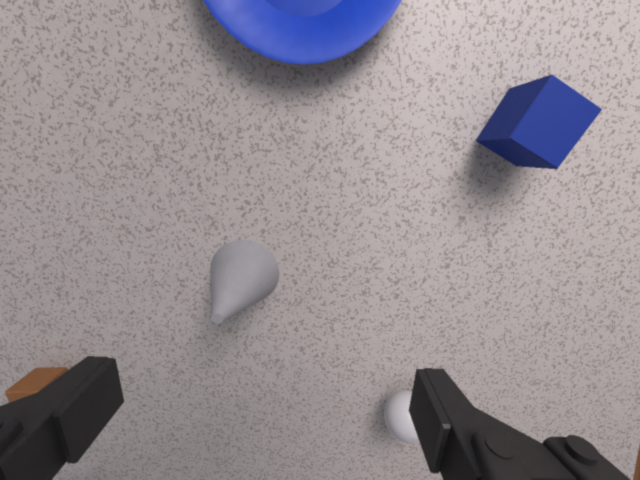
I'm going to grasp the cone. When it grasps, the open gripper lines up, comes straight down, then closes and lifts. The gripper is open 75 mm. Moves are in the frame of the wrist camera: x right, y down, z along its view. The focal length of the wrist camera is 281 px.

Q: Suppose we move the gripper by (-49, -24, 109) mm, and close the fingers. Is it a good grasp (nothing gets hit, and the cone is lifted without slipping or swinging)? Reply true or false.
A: false
